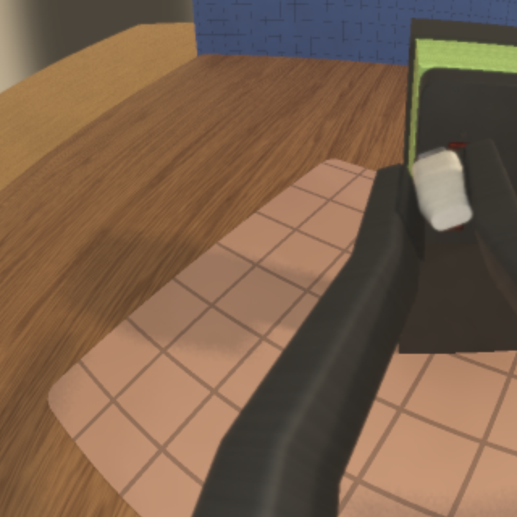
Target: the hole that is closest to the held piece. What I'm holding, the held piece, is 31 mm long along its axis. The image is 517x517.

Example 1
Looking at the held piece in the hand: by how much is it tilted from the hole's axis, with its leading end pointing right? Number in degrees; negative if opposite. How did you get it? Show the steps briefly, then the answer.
Leading end at (431, 154)
30 mm back along its center line: (450, 213)
If it were straight, that would be at (439, 221)
The difference has a component of 11.9 px right
At about 4.57 px/mm, that's 11.9 / 4.57 = 2.6 mm
Its tail end leans asin(2.6 / 30) = 5° that way, so its leading end points left
=> -5

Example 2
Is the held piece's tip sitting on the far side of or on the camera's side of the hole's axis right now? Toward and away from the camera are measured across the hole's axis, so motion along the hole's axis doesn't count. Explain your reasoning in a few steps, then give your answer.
Leading end at (431, 154), hole at (461, 146)
Gap along the axis ≈ 6.8 mm
Pushed straight in, it lands at (430, 142)
Its miss has a component of 9.8 px towards the camera
Scale that way ≈ 2.99 px/mm
Offset = 9.8 / 2.99 = 3.3 mm
=> camera's side

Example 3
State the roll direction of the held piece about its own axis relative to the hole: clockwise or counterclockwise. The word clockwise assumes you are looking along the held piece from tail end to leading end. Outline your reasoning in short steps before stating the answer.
Across its leading end, its midline runs from (417, 159) to (445, 149)
Matched to the hole, that would run from (417, 154) to (446, 154)
So it's rolled about 22° counterclockwise
=> counterclockwise

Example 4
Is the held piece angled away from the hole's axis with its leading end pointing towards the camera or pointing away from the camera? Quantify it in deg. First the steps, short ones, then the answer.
If it were straight, the held piece would be seen about 30° from end-on
It's seen about 27° from end-on
Its tail end leans 30 - 27 = 3° towards the camera, so its leading end points away from the camera
=> away, 3°

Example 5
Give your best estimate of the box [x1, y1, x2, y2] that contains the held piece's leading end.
[417, 146, 445, 161]

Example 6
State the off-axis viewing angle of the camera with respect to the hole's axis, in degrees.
29°

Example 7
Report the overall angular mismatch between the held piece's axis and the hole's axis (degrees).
6°
